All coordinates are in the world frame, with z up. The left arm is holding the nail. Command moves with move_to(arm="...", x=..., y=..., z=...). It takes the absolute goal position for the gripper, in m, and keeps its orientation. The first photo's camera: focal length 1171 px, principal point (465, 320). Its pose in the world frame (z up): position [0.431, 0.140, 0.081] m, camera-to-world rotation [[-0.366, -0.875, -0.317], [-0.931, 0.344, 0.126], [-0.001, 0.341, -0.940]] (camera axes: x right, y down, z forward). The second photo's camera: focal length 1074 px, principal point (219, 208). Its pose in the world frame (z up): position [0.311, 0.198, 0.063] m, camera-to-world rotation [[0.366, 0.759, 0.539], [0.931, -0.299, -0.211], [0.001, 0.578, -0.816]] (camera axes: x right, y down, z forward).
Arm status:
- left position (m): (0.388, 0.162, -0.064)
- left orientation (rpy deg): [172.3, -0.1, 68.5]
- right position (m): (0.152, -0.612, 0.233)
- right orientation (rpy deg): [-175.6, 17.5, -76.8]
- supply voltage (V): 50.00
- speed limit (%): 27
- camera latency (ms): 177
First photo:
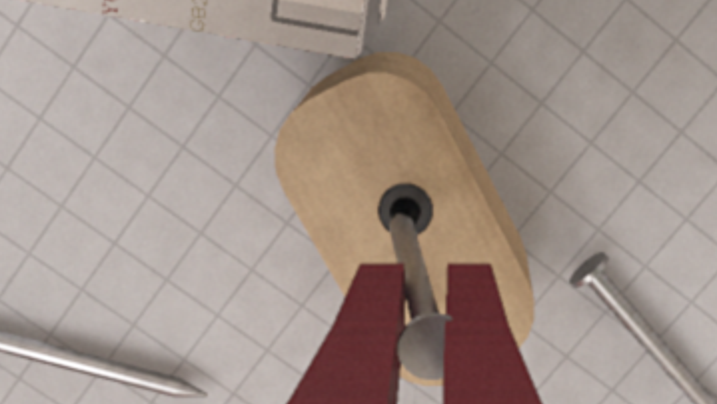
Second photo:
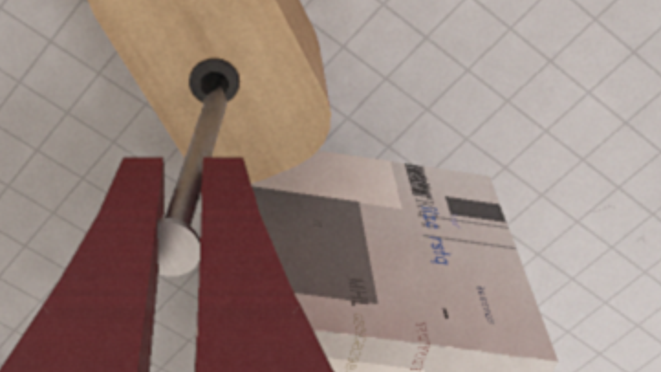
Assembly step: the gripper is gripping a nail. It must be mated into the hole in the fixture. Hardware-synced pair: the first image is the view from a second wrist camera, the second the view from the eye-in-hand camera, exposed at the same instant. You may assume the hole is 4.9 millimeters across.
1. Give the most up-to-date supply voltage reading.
50.00 V
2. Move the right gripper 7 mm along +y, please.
move_to(arm="right", x=0.152, y=-0.605, z=0.233)
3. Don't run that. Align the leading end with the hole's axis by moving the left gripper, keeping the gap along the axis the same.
move_to(arm="left", x=0.388, y=0.161, z=-0.064)
